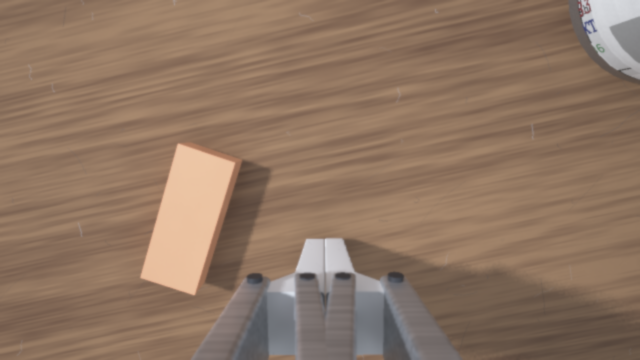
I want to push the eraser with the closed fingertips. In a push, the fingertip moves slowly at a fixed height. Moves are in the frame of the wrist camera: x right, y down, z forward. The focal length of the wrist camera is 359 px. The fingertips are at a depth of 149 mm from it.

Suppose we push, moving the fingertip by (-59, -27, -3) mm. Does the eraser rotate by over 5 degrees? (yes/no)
yes

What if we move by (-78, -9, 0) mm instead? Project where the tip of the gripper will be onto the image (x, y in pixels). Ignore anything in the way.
(136, 239)
